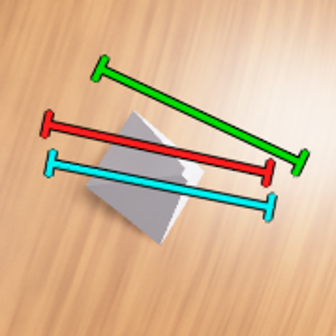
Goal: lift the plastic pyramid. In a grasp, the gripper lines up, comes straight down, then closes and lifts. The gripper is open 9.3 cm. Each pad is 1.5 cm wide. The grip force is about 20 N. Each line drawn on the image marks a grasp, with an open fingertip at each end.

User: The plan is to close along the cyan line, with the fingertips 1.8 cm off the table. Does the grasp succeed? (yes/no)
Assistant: no
